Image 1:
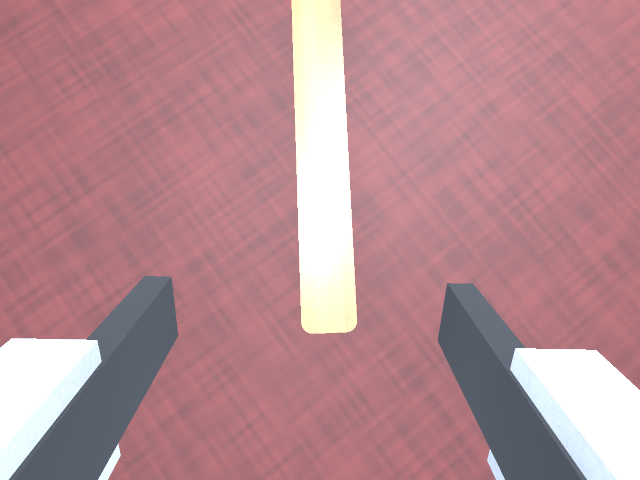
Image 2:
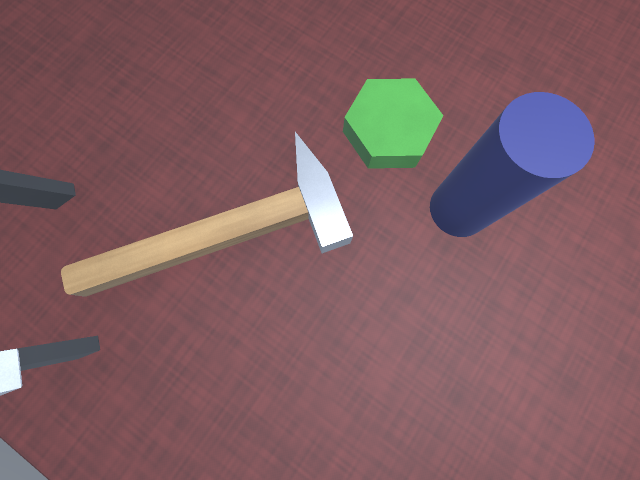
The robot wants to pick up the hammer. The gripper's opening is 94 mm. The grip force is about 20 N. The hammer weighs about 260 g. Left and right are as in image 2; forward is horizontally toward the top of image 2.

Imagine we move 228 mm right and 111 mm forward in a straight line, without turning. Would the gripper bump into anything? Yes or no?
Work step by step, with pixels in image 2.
Path of the gripper's tip: (76, 268) to (416, 117)
Height above the table: 13 mm to 13 mm
After 149 mm, a finger hits the hammer at (317, 232).
Answer: Yes
